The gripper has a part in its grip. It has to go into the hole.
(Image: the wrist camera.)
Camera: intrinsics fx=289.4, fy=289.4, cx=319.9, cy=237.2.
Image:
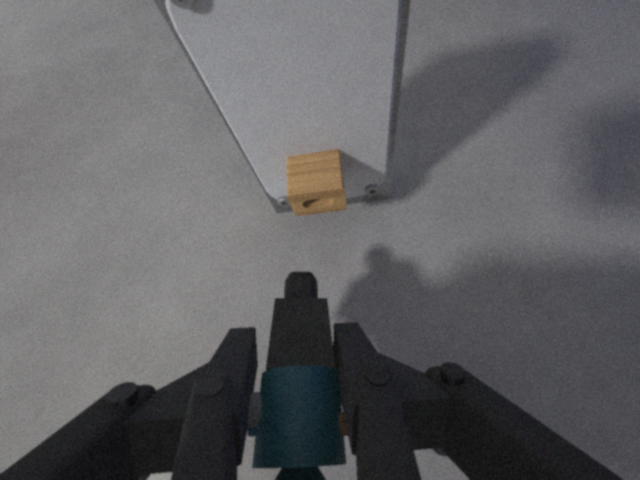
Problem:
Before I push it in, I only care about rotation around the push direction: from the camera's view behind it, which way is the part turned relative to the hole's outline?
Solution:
Clockwise
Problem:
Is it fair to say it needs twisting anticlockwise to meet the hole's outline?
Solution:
Yes
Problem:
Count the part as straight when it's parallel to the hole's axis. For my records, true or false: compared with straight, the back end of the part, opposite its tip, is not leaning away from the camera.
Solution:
True
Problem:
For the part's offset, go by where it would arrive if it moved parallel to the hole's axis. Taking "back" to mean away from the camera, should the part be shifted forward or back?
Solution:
forward
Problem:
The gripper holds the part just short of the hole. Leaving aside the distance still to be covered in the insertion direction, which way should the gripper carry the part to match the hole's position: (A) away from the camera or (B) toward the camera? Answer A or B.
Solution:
B
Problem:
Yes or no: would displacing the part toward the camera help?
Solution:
Yes
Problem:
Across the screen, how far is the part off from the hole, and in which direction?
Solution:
6.2 mm to the left
